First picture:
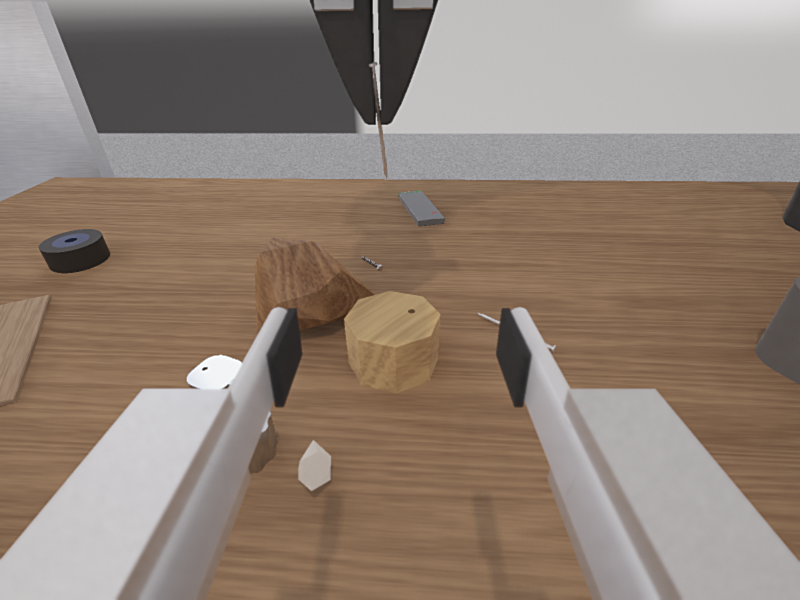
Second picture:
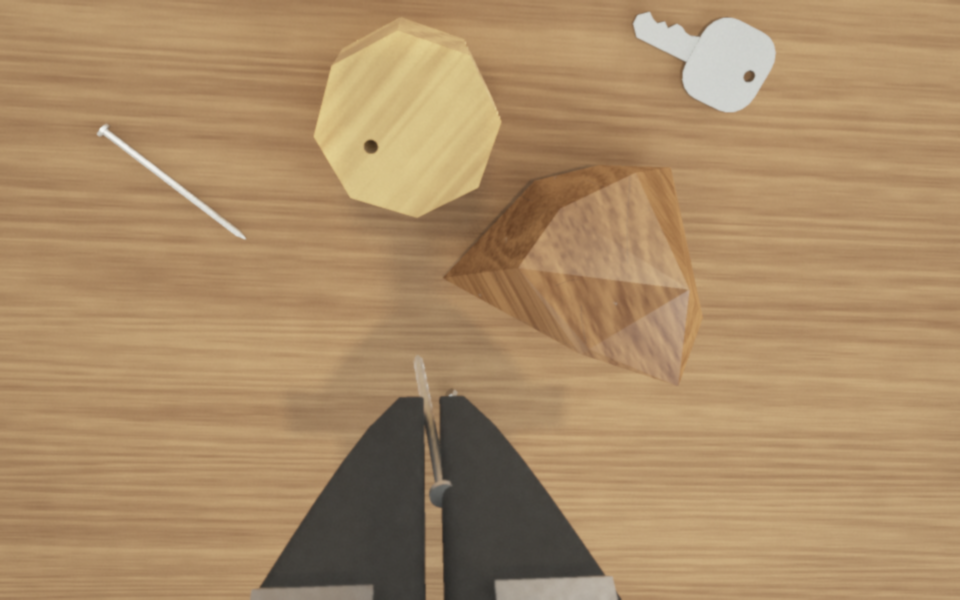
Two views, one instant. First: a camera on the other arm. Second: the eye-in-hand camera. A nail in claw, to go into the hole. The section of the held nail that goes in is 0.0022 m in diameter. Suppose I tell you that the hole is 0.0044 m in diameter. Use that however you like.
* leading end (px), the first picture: x=386, y=178
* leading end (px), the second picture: x=417, y=355
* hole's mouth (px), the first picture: x=411, y=311
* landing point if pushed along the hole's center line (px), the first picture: x=389, y=282
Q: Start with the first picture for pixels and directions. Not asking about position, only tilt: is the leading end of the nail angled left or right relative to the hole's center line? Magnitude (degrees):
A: right, 5 degrees
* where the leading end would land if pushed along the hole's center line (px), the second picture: x=418, y=248
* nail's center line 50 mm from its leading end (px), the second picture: x=439, y=474
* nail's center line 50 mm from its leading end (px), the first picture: x=374, y=78
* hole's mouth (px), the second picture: x=370, y=146
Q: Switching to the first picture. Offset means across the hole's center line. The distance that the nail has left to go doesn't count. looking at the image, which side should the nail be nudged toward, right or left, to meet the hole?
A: right
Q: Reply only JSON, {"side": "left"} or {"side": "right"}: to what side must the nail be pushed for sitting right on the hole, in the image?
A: {"side": "right"}
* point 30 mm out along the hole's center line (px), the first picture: x=411, y=265
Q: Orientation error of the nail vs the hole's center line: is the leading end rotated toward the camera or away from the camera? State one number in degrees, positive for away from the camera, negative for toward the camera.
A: +5
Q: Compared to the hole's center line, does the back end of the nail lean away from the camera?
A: no
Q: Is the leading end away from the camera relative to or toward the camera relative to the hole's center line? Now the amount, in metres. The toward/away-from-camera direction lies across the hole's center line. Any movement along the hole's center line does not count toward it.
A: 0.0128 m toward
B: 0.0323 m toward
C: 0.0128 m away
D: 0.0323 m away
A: D
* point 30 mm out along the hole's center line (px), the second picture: x=363, y=177
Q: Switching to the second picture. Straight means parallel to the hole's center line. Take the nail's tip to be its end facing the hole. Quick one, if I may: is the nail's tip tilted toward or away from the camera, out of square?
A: Away
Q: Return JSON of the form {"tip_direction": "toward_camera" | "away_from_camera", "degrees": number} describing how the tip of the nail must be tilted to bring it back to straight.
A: {"tip_direction": "toward_camera", "degrees": 6}
